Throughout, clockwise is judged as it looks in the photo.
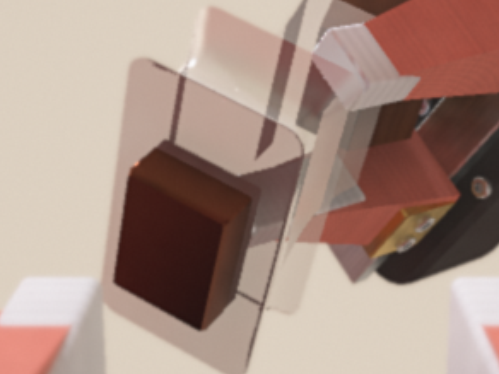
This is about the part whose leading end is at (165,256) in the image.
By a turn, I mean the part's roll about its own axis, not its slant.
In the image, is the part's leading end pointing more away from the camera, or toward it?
toward
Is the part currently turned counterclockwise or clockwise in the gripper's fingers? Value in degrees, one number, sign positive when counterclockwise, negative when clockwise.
18
